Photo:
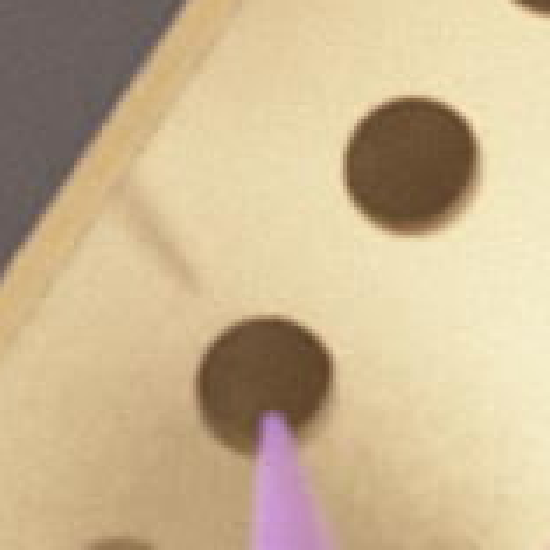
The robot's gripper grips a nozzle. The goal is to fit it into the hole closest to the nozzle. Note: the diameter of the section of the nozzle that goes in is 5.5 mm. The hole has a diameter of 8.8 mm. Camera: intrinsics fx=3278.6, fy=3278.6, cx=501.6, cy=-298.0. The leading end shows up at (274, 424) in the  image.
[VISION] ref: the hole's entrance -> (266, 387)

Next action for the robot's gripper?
It's lined up and straight, so slide it straight in.

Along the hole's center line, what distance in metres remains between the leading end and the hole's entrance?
Hard to tell when looking along the axis: probably 0.0020 to 0.0230 m. A side view would help.
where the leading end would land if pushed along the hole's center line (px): (266, 374)
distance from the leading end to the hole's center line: 0.0008 m
